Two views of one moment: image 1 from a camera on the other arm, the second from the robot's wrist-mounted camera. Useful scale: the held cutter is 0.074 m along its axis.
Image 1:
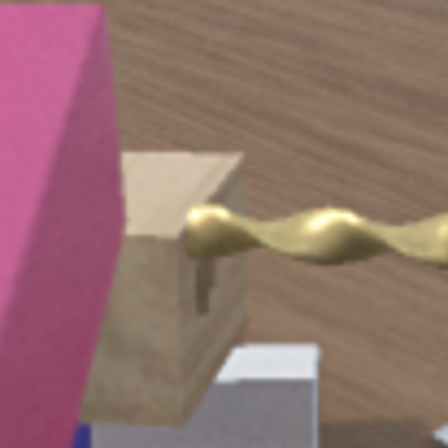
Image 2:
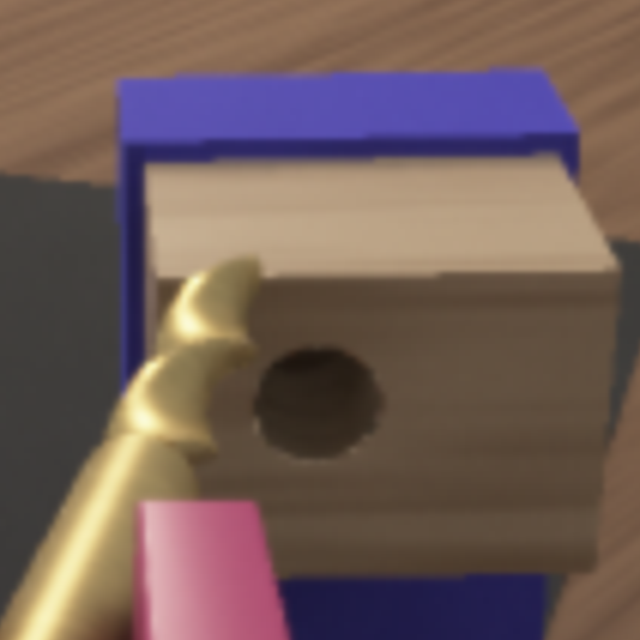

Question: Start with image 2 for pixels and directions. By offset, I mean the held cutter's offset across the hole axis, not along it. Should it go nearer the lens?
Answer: No
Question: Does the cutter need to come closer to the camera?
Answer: No.
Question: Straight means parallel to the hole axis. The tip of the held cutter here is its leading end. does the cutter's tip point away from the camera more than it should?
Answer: yes
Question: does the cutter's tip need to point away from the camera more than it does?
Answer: no
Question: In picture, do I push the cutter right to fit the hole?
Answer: Yes
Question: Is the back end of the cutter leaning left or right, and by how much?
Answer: Left, 11.3°
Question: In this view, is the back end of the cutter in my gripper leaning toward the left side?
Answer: Yes
